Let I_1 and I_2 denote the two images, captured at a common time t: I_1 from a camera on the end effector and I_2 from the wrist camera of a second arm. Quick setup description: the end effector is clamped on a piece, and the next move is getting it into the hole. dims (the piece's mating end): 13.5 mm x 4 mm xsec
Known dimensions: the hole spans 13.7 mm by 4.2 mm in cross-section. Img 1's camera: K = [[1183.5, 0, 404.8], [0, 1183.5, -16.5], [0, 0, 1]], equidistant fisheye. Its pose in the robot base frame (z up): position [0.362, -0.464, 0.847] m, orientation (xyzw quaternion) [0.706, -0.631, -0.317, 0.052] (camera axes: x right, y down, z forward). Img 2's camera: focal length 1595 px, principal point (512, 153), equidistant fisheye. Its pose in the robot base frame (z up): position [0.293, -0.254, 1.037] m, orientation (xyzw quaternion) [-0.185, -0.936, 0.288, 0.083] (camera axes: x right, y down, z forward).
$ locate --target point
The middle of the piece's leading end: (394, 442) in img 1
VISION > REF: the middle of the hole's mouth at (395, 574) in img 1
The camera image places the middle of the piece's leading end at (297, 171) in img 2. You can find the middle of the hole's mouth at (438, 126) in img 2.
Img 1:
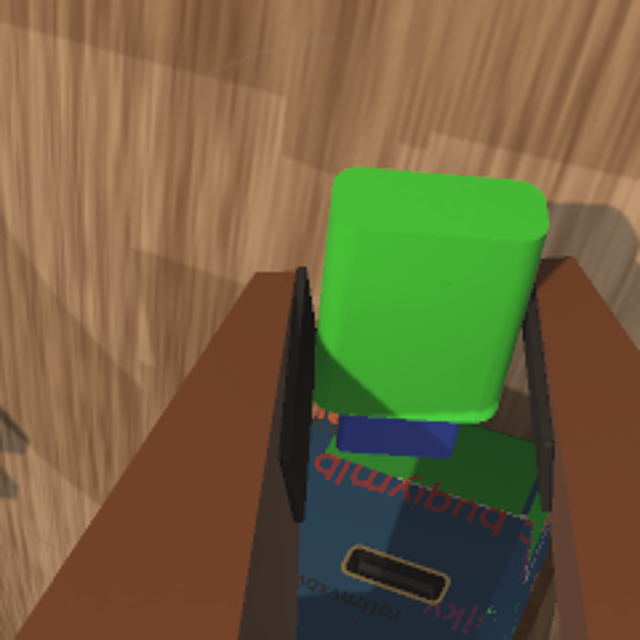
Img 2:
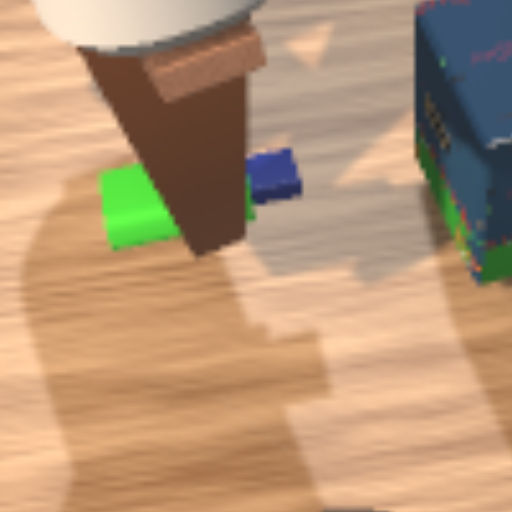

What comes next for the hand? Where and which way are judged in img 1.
Swing the piece's back end 6° left and 3° away from the camera, pivoting on its tip. Roll it 23° clockwise, as seen from its back end. Then guide it straight in.

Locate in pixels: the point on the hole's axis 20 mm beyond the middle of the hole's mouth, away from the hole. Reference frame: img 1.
(394, 494)

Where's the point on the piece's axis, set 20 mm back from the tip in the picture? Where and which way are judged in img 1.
(415, 336)

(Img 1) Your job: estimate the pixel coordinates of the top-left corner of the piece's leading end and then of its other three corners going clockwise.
(336, 424), (451, 432), (452, 460), (335, 452)

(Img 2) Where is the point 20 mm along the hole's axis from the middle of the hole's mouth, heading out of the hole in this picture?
(347, 155)

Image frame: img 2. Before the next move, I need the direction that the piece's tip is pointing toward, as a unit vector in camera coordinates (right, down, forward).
[0.96, -0.20, 0.20]

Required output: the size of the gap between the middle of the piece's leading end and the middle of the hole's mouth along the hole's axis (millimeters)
30.8

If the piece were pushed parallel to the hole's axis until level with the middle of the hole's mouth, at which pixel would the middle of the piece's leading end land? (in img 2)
(438, 126)

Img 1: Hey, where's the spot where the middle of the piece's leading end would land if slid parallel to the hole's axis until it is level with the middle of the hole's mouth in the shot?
(395, 574)

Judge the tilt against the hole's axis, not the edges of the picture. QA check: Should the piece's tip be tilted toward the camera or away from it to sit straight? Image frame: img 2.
The tip should be tilted 4° away from the camera.

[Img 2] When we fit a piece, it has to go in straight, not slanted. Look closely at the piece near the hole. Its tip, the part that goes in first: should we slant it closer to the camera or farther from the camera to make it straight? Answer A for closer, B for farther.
B
